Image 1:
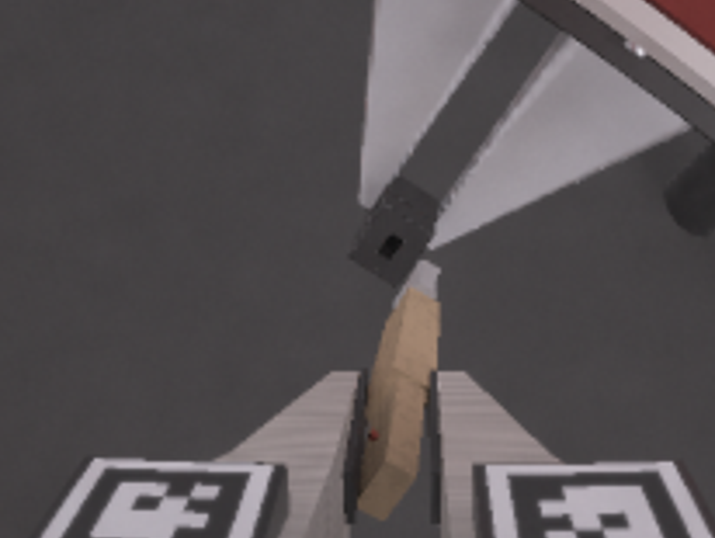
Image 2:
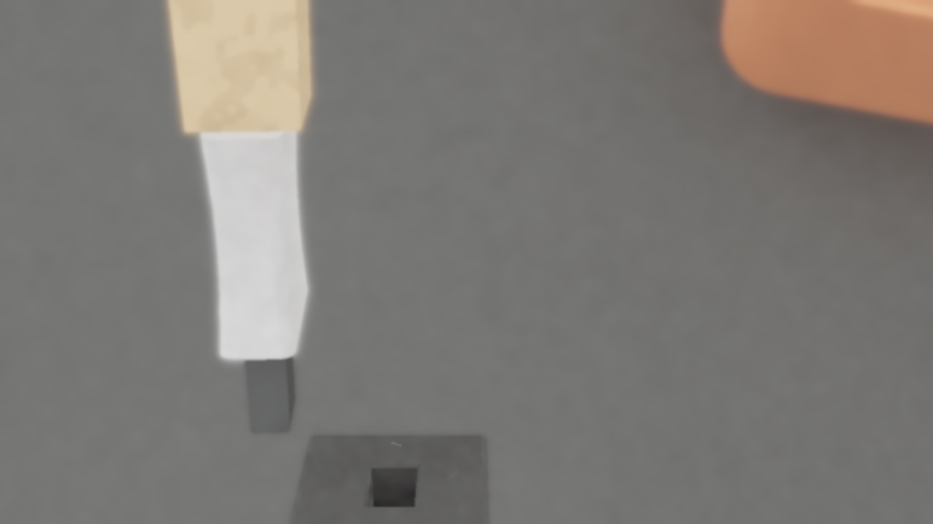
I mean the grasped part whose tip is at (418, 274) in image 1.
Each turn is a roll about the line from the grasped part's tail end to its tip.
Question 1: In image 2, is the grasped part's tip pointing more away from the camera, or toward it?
Away

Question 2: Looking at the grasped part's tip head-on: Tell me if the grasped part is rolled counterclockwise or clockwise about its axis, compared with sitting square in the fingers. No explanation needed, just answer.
Counterclockwise
